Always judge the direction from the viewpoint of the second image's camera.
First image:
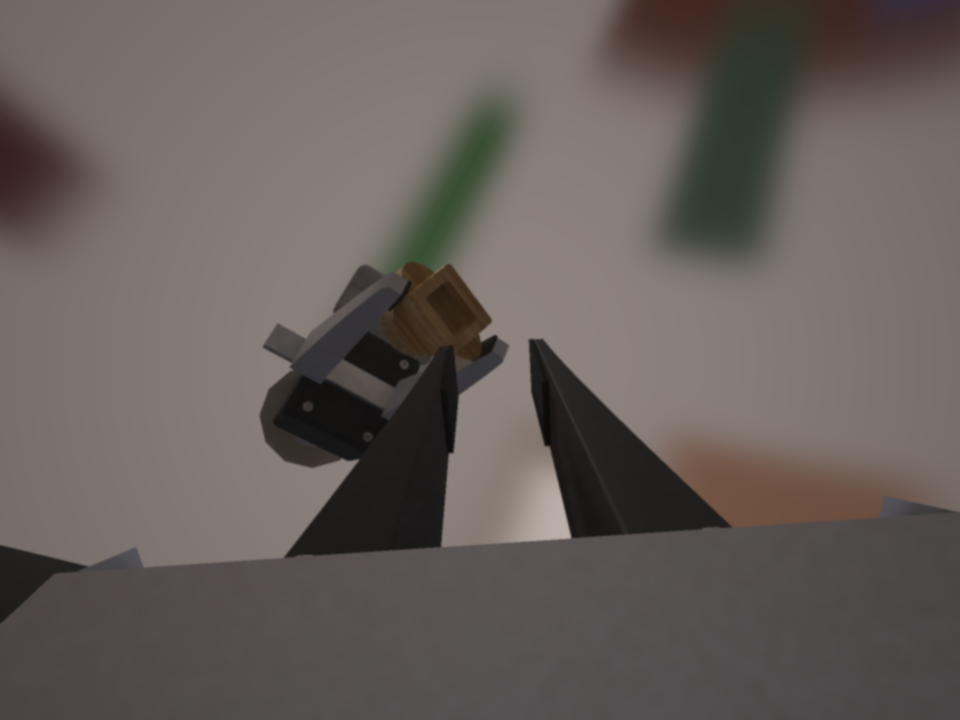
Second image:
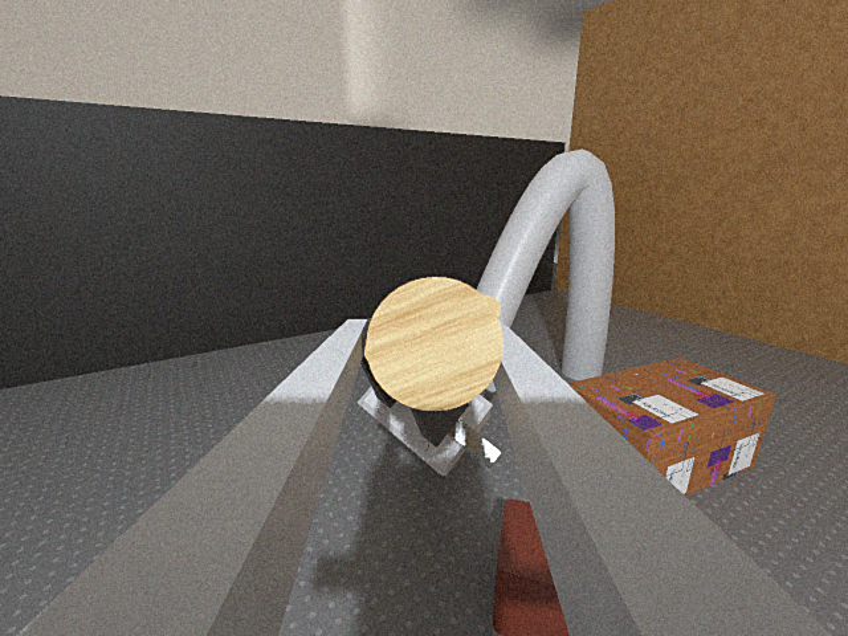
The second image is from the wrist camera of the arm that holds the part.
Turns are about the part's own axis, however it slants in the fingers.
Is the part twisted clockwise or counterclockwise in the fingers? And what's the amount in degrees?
21° counterclockwise
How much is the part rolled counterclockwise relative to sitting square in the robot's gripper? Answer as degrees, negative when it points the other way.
21
